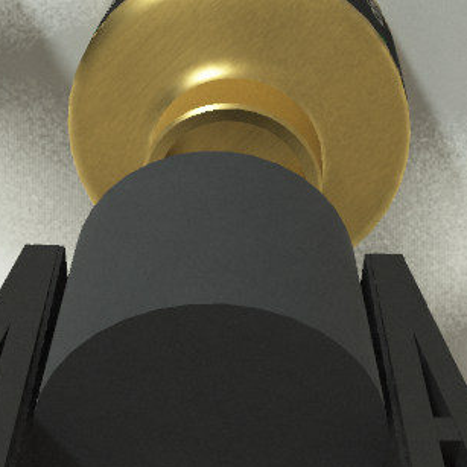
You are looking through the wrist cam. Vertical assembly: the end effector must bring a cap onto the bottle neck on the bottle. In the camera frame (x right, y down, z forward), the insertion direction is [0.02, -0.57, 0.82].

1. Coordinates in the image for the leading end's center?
(215, 277)
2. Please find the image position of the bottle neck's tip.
(231, 190)
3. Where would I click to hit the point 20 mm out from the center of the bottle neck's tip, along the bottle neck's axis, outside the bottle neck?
(222, 258)
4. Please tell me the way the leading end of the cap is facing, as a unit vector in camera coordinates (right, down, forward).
[-0.05, -0.59, 0.81]
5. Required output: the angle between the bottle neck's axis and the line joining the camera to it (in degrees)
27.5
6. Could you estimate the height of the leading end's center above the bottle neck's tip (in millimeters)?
33.3
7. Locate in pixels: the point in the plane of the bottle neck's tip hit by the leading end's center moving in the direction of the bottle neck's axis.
(233, 159)
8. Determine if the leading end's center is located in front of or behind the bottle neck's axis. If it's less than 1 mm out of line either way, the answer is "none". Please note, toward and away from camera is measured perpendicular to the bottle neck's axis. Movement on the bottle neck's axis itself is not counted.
In front
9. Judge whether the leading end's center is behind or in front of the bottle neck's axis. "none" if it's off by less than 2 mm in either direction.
In front
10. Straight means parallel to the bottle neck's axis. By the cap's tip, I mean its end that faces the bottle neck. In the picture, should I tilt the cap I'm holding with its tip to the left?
No
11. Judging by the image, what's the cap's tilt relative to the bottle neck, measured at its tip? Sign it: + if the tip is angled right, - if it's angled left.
-4.0°
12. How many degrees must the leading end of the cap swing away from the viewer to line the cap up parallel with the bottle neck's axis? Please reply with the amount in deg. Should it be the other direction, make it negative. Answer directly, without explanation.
0.3
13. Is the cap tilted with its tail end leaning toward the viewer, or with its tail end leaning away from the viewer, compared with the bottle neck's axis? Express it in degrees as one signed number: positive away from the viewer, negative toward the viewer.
0.3
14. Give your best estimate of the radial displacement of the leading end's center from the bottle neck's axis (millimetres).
5.2
